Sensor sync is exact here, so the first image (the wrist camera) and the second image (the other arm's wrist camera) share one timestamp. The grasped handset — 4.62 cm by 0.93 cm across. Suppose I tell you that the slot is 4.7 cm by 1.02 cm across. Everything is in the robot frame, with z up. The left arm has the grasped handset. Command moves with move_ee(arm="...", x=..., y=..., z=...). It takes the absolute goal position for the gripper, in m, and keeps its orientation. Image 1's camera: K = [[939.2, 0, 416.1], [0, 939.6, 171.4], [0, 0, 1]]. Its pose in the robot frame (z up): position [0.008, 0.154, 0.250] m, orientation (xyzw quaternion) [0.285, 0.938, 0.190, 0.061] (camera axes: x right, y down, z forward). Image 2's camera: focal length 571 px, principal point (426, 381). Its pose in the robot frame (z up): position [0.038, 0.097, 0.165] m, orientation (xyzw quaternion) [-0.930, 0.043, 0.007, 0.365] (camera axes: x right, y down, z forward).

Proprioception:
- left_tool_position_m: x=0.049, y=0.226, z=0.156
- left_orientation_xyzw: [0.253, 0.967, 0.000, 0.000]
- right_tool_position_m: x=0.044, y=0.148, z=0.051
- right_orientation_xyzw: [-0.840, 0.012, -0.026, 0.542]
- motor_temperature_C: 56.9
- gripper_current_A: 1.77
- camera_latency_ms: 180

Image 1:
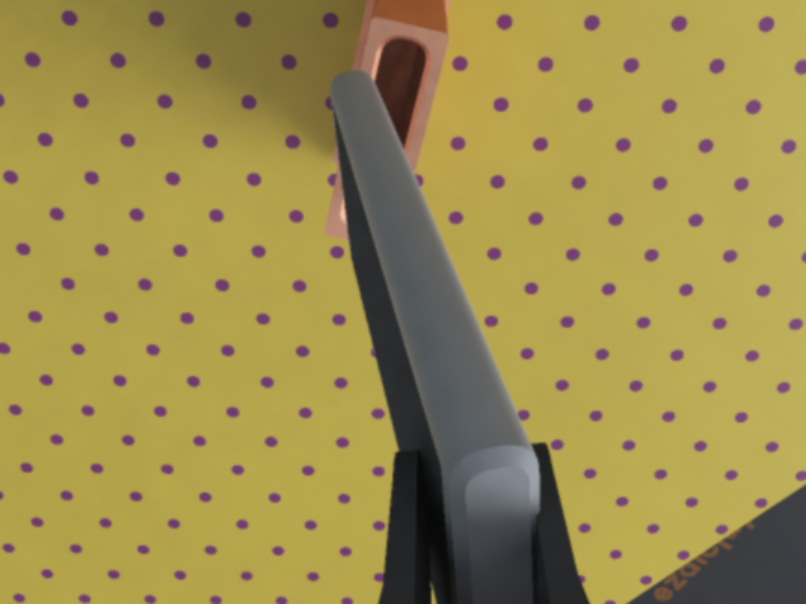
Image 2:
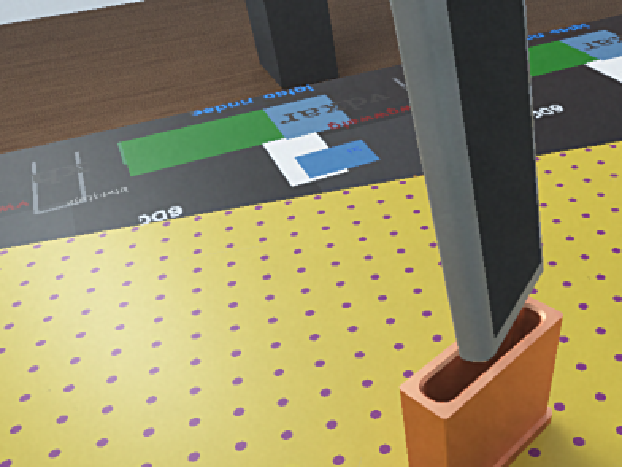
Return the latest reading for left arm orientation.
[0.253, 0.967, 0.000, 0.000]
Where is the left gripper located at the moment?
x=0.049, y=0.226, z=0.156
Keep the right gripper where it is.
move_ee(arm="right", x=0.044, y=0.148, z=0.051)
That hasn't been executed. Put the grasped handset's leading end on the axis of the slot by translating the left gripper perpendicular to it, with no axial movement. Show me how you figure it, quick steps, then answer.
Now at x=0.049, y=0.226, z=0.156
Move by x=-0.005, y=0.001, z=0.000
x: 0.049 - 0.005 = 0.044
y: 0.226 + 0.001 = 0.227
z: 0.156 + 0.000 = 0.156
Final answer: move_ee(arm="left", x=0.044, y=0.227, z=0.156)
